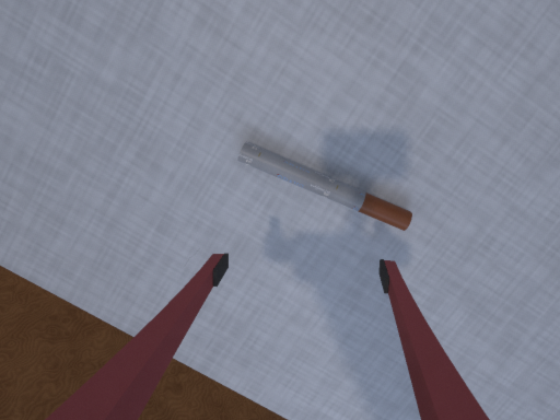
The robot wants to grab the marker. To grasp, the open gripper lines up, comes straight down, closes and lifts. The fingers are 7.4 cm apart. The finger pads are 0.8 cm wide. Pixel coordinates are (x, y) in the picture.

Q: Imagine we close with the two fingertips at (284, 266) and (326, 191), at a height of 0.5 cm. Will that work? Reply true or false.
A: false
